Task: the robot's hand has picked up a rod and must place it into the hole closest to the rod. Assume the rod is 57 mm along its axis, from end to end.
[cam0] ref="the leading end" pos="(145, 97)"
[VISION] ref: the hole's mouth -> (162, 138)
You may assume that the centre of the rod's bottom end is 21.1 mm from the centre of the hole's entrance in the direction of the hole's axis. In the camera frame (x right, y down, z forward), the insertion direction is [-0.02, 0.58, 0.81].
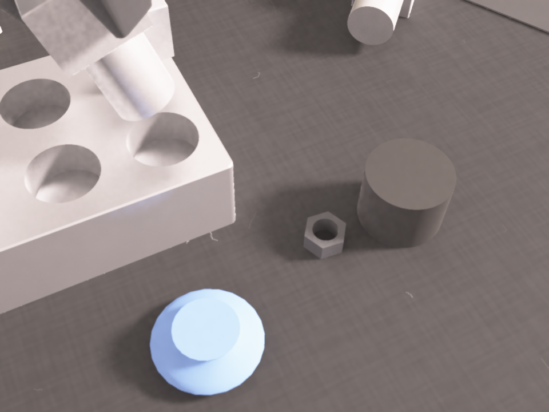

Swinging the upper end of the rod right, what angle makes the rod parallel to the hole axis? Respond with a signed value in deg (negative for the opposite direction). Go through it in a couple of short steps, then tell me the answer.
Leading end at (145, 97)
30 mm back along its center line: (103, 34)
If it were straight, that would be at (133, 32)
The difference has a component of 31.1 px left
At about 3.04 px/mm, that's 31.1 / 3.04 = 10.2 mm
Its upper end leans asin(10.2 / 30) = 20° that way, so its leading end points right
Answer: +20
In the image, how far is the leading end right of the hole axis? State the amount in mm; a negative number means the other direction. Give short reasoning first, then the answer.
Leading end at (145, 97), hole at (162, 138)
Gap along the axis ≈ 21.1 mm
Pushed straight in, it lands at (152, 135)
Its miss has a component of 9.3 px left
Scale that way ≈ 2.57 px/mm
Offset = 9.3 / 2.57 = 3.6 mm
Answer: -3.6
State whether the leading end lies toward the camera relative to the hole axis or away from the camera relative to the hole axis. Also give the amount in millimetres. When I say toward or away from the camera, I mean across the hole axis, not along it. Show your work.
Leading end at (145, 97), hole at (162, 138)
Gap along the axis ≈ 21.1 mm
Pushed straight in, it lands at (152, 135)
Its miss has a component of 5.0 px away from the camera
Scale that way ≈ 1.91 px/mm
Offset = 5.0 / 1.91 = 2.6 mm
Answer: away, 2.6 mm
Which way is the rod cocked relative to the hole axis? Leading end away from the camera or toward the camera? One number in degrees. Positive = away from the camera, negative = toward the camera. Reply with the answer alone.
-7
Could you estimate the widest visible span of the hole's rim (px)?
73 px
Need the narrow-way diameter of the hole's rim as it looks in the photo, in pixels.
54 px
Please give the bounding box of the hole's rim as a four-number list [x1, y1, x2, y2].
[126, 112, 199, 166]
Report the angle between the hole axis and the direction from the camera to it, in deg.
42°
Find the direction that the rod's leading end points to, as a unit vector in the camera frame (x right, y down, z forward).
[0.34, 0.58, 0.74]
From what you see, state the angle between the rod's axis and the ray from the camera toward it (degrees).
55°
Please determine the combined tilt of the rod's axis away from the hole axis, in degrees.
21°
